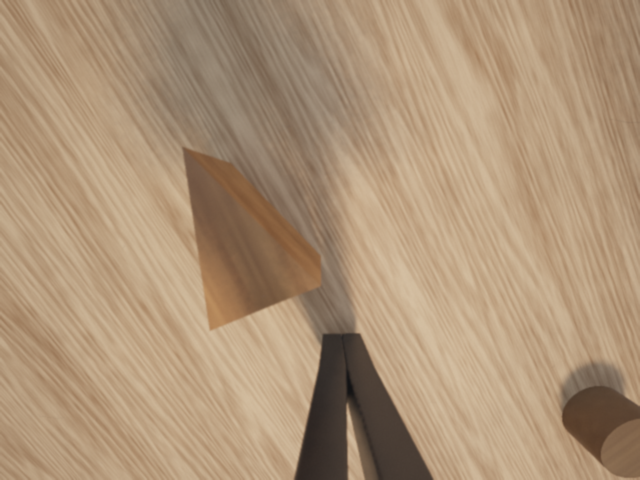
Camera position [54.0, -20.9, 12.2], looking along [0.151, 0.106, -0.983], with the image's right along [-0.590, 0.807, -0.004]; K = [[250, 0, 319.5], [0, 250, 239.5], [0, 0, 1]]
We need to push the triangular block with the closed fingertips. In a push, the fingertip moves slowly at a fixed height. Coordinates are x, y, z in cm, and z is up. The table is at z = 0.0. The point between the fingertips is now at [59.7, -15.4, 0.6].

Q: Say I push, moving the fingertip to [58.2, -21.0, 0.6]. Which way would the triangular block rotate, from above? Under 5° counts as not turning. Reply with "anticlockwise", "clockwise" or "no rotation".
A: clockwise
